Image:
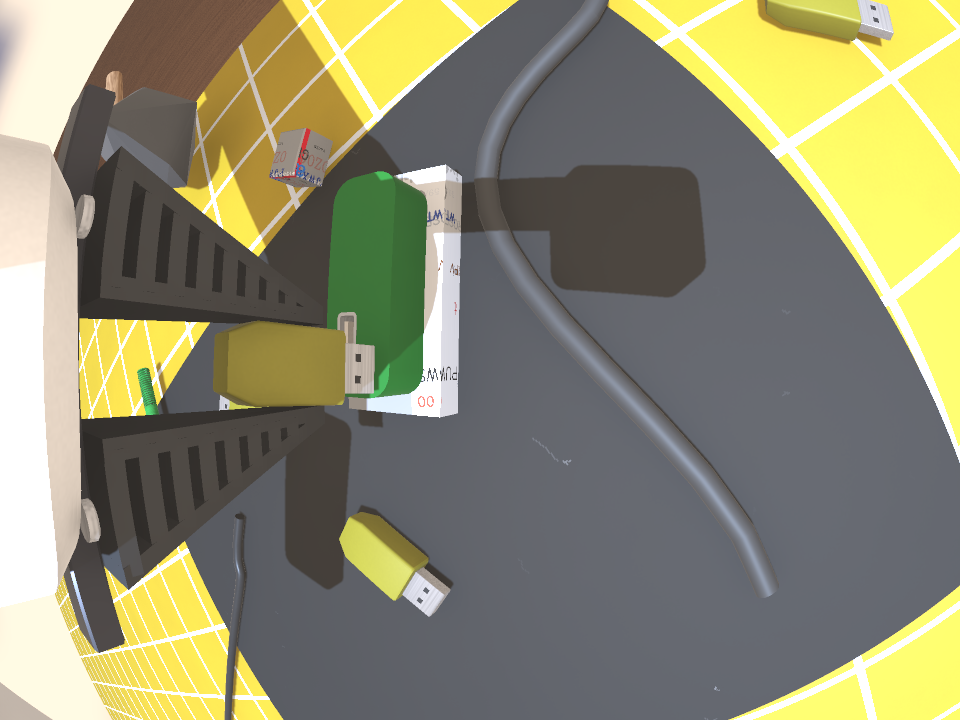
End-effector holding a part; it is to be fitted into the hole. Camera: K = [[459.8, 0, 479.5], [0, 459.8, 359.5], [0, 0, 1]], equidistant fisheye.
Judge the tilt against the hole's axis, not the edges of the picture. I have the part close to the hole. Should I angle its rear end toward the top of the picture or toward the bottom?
Bottom
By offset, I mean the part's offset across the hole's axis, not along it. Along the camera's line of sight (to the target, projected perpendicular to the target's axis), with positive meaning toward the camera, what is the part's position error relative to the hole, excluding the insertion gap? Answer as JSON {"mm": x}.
{"mm": 9.5}
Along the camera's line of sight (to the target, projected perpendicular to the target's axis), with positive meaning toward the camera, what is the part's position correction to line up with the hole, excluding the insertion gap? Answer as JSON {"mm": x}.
{"mm": -9.5}
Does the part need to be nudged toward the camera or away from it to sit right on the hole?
Away from it
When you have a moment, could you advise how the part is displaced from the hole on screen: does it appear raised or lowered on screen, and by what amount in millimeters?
Lowered, 7.9 mm
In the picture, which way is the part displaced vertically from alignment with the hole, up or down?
Down
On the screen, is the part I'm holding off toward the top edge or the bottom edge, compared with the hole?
bottom
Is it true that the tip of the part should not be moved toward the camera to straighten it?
Yes
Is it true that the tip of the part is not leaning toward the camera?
No
